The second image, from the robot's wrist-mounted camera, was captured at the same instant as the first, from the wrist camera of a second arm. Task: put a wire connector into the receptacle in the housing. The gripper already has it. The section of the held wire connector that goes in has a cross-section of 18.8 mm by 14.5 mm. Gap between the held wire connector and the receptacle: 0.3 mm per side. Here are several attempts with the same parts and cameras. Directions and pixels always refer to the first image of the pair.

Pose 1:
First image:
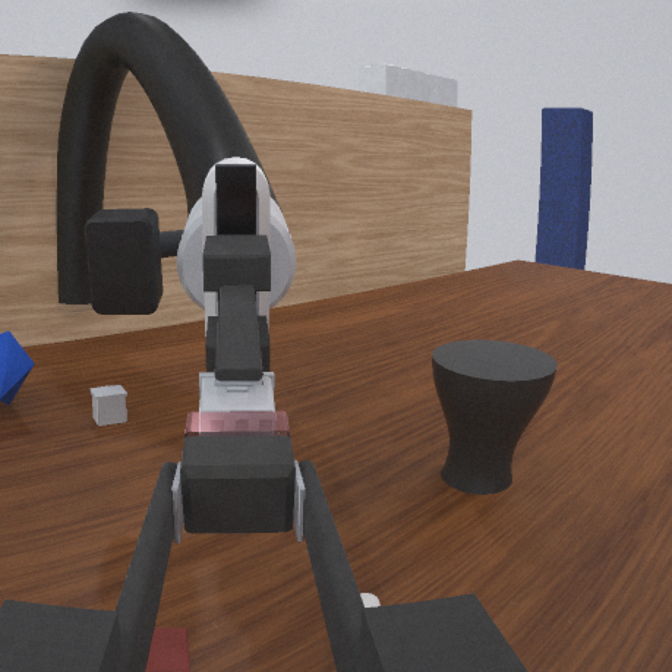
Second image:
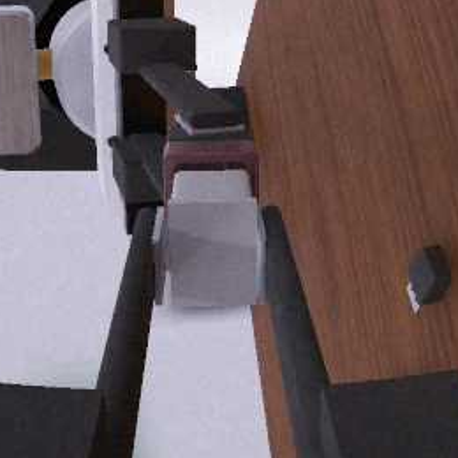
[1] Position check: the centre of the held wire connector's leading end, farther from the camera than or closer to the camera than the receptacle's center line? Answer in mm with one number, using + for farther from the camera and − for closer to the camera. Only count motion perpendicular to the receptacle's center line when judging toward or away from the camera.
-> 0

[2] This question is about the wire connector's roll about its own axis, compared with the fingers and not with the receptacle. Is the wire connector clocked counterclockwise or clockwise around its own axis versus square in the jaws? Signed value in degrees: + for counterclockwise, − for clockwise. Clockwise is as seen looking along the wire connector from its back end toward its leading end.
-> 0

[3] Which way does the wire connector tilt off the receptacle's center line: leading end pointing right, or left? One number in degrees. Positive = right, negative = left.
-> 0

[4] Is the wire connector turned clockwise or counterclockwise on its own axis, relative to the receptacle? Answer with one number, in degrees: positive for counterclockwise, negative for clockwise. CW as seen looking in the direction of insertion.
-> 0

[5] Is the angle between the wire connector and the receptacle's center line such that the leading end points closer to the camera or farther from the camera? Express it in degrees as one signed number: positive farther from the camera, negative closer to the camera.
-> 0
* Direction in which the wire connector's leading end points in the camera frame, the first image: [0.01, 0.23, -0.97]

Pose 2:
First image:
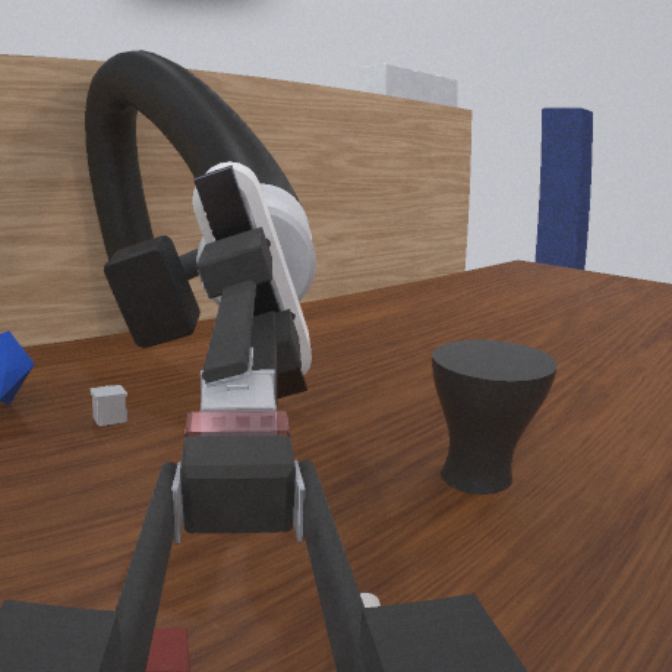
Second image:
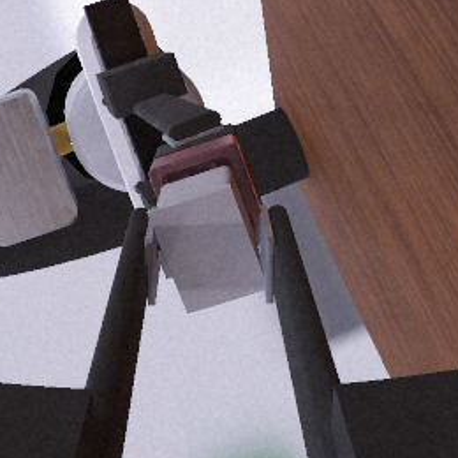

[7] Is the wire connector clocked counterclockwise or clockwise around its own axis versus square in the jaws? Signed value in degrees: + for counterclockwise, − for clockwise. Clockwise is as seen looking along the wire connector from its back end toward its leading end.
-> +18

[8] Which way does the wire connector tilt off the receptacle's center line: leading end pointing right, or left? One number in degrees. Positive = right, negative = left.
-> 0

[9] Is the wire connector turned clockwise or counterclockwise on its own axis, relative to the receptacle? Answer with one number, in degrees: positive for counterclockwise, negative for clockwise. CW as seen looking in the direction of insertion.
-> 0

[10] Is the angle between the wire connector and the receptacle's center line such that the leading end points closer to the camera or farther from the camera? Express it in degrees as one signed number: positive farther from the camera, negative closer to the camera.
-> 0
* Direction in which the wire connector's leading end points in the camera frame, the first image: [0.02, 0.22, -0.97]

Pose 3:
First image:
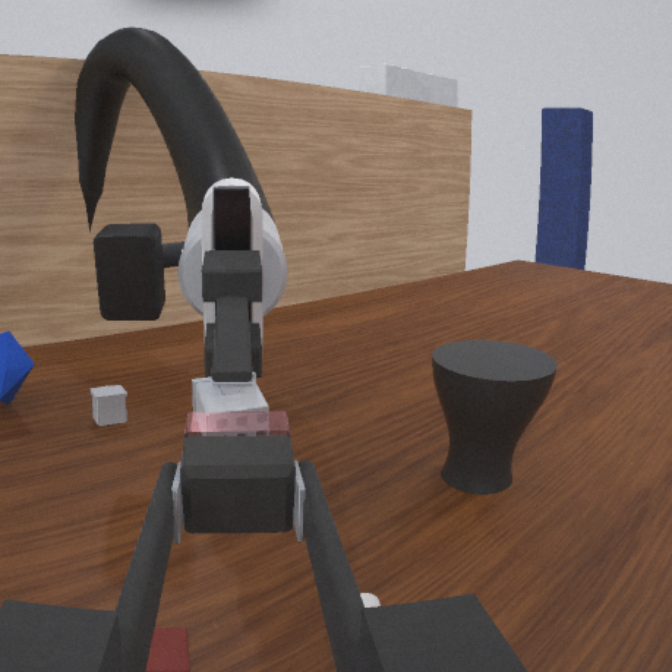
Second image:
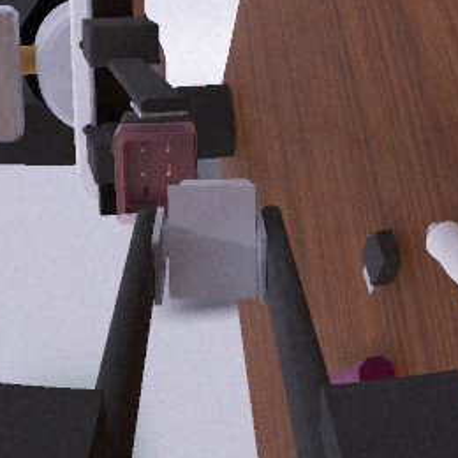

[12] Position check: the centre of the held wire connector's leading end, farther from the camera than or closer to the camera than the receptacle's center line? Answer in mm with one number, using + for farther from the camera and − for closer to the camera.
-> +14

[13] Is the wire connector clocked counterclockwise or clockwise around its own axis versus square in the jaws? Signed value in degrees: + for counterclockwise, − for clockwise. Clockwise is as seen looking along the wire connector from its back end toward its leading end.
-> 0

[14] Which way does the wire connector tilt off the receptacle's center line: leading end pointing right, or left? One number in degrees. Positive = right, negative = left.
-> +13

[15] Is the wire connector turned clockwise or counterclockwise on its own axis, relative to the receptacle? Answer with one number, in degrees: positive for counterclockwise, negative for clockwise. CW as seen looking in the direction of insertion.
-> 0

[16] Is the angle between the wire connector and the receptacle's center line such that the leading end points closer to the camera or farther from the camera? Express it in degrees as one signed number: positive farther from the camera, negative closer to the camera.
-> +3
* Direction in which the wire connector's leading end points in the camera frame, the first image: [0.24, 0.26, -0.93]

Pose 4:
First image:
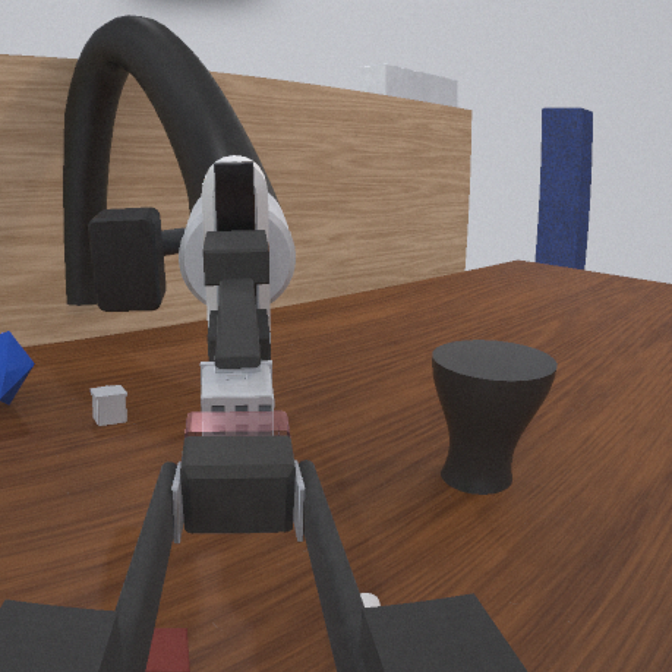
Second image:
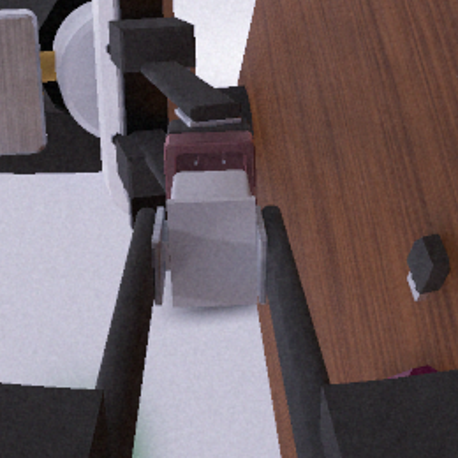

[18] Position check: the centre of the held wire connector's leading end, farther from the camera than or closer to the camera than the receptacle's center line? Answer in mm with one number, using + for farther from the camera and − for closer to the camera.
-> 0

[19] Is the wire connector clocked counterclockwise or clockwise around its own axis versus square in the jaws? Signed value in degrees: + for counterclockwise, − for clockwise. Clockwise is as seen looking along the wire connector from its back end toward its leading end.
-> +1

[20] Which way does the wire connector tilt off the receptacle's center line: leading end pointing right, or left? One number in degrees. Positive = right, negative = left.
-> 0

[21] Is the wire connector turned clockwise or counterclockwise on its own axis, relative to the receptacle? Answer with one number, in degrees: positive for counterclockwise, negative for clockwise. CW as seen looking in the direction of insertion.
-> 0

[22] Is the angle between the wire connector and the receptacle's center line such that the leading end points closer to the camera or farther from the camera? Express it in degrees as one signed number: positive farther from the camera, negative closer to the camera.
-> 0
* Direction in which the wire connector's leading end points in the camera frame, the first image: [0.02, 0.23, -0.97]
